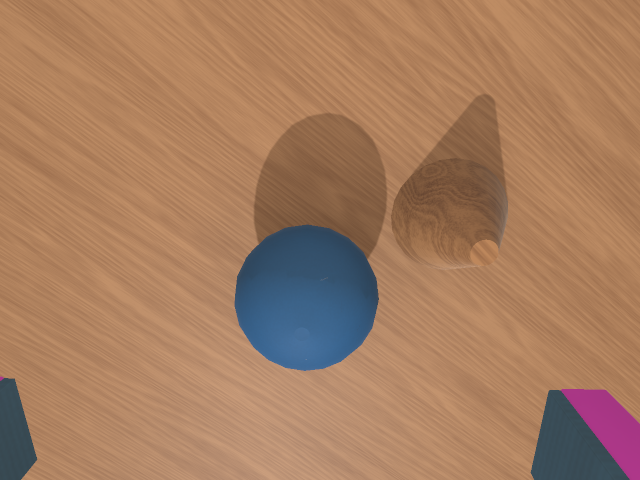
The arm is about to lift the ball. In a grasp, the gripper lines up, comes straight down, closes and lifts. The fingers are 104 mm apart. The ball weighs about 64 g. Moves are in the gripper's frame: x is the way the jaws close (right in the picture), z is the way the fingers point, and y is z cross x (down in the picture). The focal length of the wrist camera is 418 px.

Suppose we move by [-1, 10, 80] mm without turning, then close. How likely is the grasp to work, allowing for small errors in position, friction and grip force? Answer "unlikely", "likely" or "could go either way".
could go either way

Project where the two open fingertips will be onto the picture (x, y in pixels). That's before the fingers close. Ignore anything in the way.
[171, 291] and [436, 296]

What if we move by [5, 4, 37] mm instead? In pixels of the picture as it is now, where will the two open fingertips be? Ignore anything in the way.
[135, 339] and [494, 346]

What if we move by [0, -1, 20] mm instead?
[80, 357] and [501, 365]
